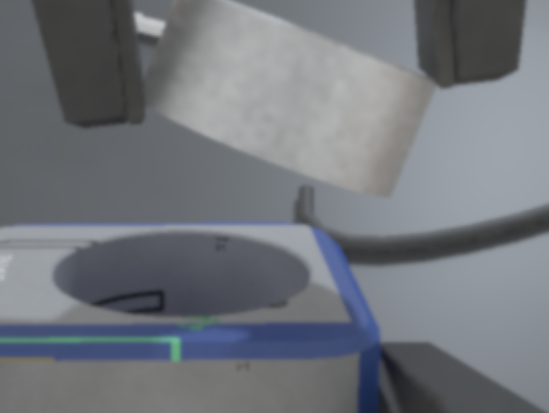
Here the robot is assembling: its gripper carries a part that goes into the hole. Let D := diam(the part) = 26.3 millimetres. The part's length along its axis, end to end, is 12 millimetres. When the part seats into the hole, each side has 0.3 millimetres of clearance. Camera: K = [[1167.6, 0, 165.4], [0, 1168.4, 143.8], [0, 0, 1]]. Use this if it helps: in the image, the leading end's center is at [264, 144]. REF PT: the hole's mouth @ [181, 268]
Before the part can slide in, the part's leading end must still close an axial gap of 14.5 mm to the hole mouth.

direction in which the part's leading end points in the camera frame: [-0.36, 0.93, 0.12]

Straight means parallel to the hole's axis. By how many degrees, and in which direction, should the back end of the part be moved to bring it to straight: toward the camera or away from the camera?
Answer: 7°, toward the camera

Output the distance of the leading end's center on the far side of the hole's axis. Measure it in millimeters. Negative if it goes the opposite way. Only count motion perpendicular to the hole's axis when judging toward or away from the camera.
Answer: -5.0

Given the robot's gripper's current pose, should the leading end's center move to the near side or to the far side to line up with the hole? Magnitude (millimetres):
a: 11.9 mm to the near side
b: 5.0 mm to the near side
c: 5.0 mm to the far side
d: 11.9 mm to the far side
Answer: c

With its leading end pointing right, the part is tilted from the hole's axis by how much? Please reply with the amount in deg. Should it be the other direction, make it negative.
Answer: -21
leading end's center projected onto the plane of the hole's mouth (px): [261, 286]
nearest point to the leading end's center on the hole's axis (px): [180, 132]
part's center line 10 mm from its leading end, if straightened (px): [265, 41]
